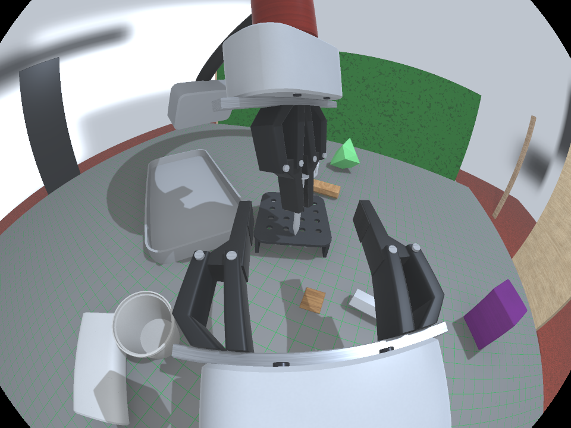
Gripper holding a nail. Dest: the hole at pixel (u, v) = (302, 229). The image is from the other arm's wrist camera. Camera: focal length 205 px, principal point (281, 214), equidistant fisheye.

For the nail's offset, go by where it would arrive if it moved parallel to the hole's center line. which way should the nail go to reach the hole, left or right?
right
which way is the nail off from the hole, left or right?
left
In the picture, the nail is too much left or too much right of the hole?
Too much left
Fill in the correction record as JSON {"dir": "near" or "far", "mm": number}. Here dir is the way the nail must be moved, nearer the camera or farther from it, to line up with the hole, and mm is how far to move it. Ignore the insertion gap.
{"dir": "far", "mm": 8.8}
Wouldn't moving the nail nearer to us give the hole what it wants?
No
